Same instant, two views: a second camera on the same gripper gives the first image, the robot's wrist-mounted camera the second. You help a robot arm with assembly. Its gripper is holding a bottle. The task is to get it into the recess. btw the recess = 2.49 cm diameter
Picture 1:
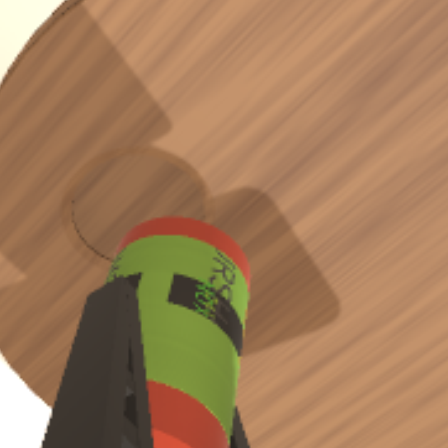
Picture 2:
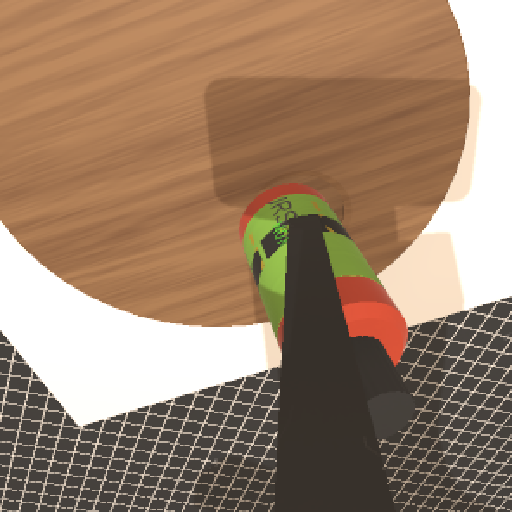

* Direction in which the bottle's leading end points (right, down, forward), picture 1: [0.23, -0.56, 0.79]
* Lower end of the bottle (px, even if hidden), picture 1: (183, 263)
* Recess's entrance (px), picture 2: (300, 215)
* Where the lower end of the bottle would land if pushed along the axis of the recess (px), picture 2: (279, 196)
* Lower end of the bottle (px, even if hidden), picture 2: (282, 220)
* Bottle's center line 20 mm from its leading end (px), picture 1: (163, 347)

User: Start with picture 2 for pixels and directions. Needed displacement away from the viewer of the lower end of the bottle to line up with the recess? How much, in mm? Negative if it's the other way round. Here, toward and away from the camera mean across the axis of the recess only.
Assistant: 7
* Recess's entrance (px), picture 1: (137, 215)
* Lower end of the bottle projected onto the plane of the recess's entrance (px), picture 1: (182, 228)
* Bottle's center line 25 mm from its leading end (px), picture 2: (316, 285)
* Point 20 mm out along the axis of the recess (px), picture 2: (309, 262)

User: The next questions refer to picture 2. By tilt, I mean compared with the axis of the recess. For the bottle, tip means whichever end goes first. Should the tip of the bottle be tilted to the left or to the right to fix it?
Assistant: The tip should be tilted to the right.

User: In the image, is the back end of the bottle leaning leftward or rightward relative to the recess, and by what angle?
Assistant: Rightward, 11°
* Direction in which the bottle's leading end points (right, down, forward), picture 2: [-0.26, -0.44, 0.86]

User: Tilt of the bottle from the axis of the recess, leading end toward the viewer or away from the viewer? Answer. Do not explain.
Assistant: Toward

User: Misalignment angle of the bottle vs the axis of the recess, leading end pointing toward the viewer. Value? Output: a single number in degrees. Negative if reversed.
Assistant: 2
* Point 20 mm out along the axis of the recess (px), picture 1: (133, 280)
